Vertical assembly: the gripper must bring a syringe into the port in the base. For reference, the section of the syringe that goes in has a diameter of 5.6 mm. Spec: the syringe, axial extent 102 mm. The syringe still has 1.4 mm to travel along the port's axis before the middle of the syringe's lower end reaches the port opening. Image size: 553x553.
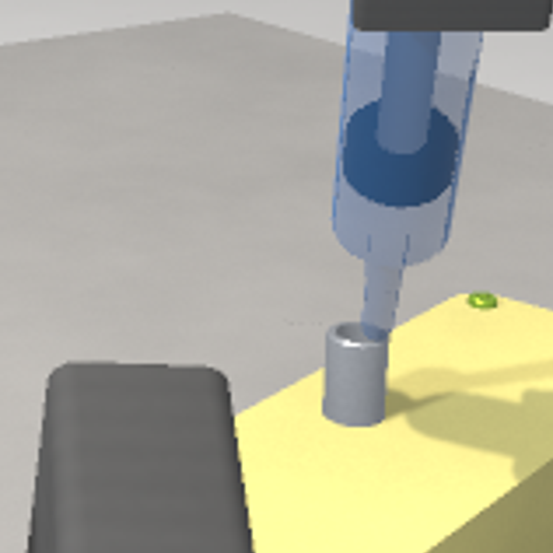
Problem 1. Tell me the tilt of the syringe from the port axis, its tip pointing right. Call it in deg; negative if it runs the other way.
-2
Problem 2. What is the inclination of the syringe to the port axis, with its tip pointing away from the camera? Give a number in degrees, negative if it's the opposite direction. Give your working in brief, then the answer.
If it were straight, the syringe would be seen about 67° from end-on
It's seen about 38° from end-on
Its rear end leans 67 - 38 = 29° toward the camera, so its tip points away from the camera
So: +29
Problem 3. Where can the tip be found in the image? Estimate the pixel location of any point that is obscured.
(377, 329)
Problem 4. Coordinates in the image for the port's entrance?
(358, 332)
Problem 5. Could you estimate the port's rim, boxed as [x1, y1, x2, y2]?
[335, 323, 380, 341]
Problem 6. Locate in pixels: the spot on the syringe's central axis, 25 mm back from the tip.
(390, 220)
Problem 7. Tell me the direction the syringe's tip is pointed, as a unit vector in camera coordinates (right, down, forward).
[0.12, 0.68, 0.72]
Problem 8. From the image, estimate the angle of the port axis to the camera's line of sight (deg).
67 degrees
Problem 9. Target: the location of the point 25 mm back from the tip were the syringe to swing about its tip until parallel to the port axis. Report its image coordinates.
(387, 171)
